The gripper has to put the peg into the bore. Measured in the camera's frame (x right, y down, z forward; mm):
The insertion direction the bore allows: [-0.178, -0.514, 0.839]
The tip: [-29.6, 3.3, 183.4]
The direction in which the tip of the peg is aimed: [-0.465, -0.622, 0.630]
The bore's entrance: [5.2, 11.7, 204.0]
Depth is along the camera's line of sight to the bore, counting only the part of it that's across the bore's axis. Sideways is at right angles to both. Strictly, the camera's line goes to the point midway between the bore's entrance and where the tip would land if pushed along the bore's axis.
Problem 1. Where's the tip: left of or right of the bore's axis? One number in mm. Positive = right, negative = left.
-33.5
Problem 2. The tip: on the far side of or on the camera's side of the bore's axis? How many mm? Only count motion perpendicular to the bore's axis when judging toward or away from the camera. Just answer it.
23.3 mm to the camera's side
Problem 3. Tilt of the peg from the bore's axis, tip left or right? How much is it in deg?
16° left
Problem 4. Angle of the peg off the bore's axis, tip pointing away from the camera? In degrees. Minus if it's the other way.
-15
